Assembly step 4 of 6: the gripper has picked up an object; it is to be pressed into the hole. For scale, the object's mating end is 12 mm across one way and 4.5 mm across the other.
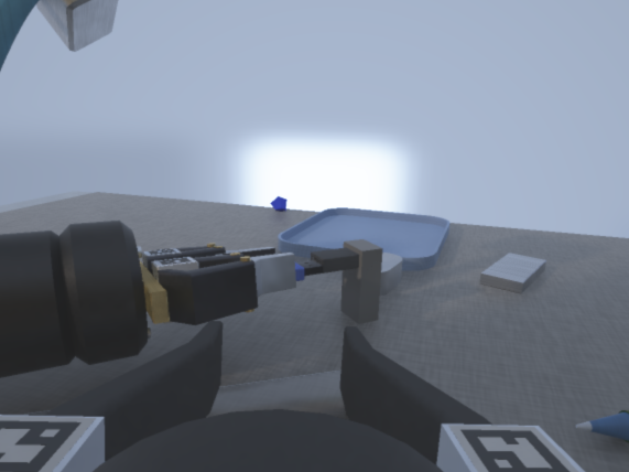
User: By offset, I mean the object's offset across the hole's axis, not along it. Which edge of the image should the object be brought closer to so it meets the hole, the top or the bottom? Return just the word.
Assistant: top
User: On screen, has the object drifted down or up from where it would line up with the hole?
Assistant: Down
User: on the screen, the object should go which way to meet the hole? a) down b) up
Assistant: b
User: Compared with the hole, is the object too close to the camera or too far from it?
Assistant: Too close
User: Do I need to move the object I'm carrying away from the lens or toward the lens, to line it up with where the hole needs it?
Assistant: I need to move it away from the lens.
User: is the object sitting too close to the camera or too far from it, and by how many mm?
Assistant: too close to the camera, 5.9 mm
